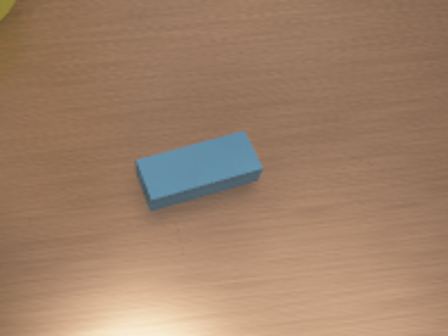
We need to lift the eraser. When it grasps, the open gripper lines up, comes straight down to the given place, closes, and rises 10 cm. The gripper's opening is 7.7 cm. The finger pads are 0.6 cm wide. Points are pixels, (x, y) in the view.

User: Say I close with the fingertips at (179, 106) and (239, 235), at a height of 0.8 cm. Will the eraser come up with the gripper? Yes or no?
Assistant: Yes
